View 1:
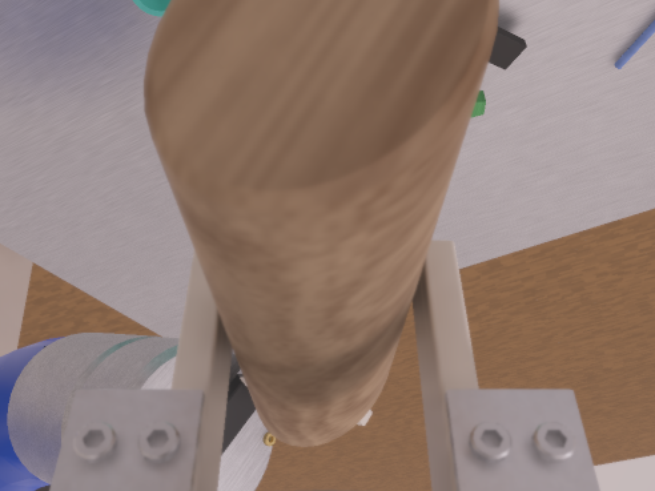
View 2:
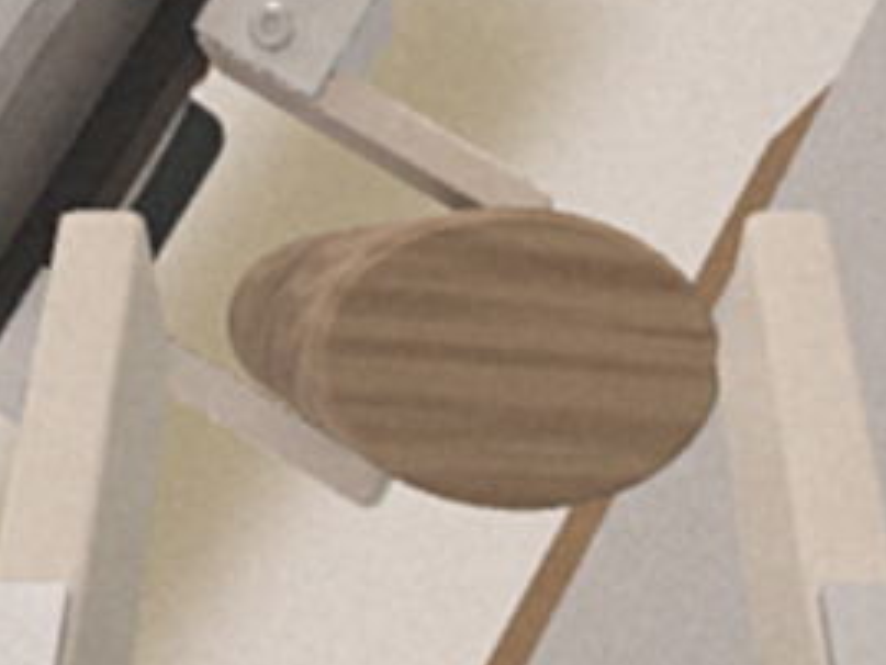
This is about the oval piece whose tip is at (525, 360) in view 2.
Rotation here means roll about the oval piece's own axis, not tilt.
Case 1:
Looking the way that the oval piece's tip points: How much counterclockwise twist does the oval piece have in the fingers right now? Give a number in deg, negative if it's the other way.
-28
